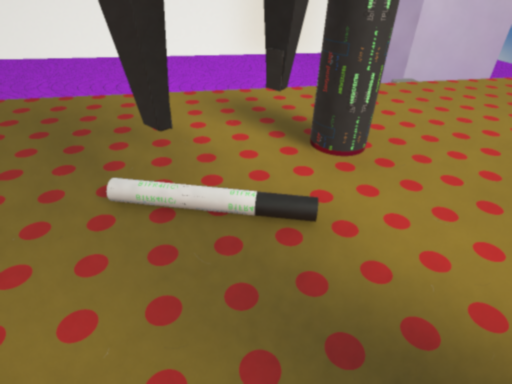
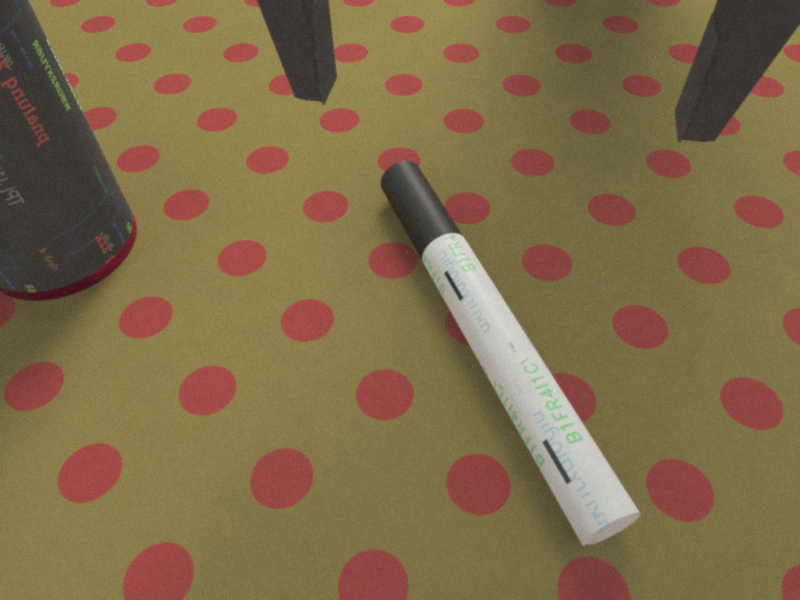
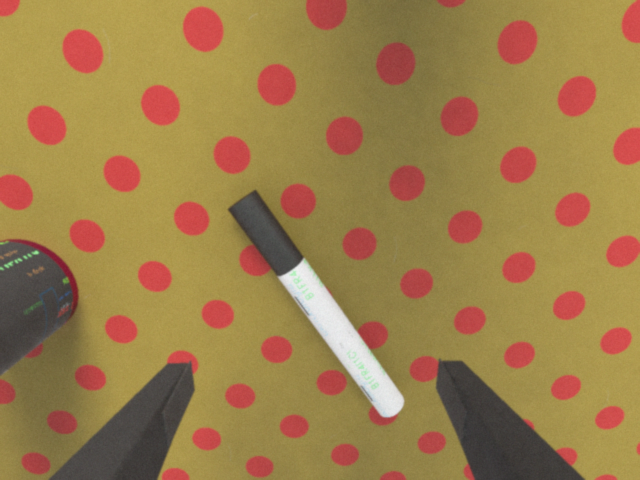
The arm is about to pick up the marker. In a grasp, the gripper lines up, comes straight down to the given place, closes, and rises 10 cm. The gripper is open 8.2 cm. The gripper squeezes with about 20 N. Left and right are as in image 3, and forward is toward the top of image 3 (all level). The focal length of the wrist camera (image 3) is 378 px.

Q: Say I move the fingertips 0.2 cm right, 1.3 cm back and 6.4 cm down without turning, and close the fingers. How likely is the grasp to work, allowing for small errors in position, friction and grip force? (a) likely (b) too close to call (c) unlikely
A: b

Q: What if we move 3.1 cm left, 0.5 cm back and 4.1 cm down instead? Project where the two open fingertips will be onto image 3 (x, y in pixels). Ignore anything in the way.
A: [151, 327] and [337, 325]

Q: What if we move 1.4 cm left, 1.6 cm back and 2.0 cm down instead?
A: [177, 377] and [382, 376]

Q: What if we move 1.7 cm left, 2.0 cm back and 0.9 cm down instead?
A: [159, 405] and [379, 403]

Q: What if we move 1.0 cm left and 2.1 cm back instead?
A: [170, 426] and [403, 423]

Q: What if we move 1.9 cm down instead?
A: [208, 344] and [422, 342]

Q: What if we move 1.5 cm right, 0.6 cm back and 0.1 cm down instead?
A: [239, 388] and [477, 386]

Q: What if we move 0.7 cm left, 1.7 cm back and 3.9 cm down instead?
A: [208, 352] and [390, 351]
